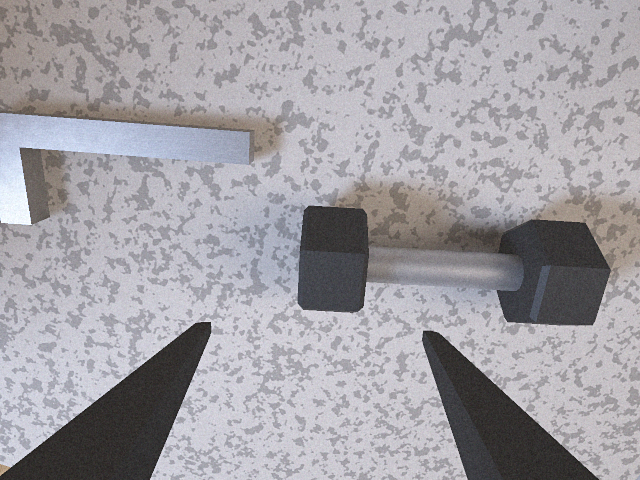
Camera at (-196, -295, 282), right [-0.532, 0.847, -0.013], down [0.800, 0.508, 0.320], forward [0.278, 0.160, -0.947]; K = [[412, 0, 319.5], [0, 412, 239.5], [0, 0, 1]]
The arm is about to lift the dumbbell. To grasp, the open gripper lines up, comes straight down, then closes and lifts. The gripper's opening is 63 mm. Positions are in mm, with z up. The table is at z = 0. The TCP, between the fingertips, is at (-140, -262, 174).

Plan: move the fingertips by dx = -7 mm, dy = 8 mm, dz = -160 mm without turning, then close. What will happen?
It slips out of the fingers as they lift.

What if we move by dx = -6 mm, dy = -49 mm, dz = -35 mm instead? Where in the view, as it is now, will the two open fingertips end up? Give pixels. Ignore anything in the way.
(121, 196) and (299, 203)

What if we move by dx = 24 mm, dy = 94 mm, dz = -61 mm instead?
(391, 389) and (519, 394)

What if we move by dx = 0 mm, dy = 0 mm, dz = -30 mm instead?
(232, 284) and (404, 291)

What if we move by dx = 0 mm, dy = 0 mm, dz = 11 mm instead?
(199, 347) and (430, 356)

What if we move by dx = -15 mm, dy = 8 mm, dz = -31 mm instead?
(272, 262) and (445, 269)

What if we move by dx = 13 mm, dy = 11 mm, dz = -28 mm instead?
(239, 327) and (407, 334)

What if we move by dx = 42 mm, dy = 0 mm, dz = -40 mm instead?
(190, 351) and (341, 357)
